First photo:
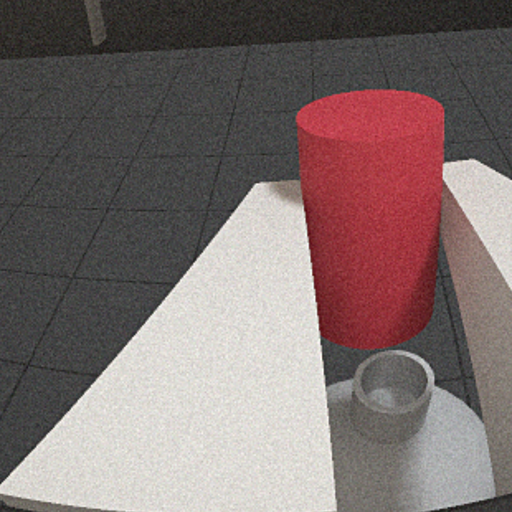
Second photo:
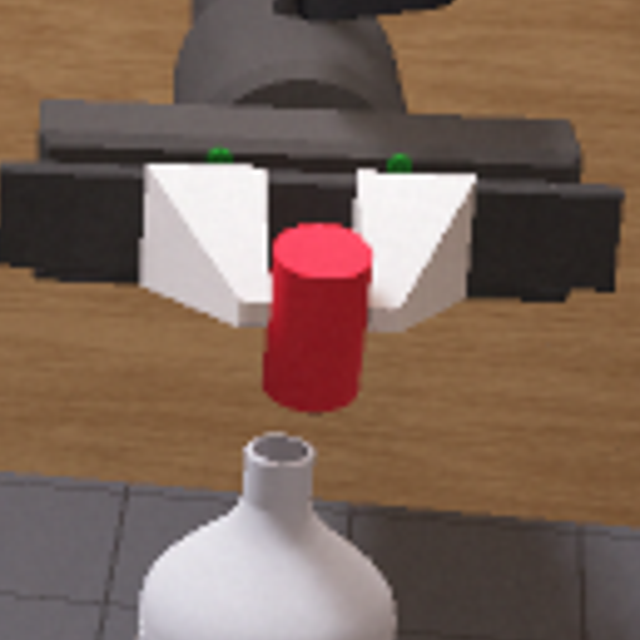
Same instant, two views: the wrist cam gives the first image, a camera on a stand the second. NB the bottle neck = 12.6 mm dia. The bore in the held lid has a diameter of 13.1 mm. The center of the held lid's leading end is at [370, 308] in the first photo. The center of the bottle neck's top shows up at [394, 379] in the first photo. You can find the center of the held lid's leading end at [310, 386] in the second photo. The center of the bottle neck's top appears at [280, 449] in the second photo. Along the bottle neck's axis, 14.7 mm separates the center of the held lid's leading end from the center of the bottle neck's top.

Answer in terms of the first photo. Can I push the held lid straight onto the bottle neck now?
No. Tilt the held lid's rear end 2° right and 8° toward the camera, pivoting on its lower end. Shift the held lid 5 mm right and 2 mm toward the camera. Then slide it straight on.
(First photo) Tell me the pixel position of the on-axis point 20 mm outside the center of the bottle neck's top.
[406, 291]
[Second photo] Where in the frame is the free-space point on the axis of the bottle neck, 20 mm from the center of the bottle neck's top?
[288, 352]
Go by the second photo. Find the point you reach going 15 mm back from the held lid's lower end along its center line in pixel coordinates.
[317, 317]
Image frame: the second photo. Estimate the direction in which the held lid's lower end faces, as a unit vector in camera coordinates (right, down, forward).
[0.00, 0.81, 0.59]
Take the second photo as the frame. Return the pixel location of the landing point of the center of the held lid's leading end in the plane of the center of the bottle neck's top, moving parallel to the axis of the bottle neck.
[304, 457]
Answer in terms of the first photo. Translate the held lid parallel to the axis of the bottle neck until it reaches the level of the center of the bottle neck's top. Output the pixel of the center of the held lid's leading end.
[364, 370]
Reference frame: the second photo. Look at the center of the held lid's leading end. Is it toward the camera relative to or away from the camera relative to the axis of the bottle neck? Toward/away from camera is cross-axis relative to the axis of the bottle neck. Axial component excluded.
toward
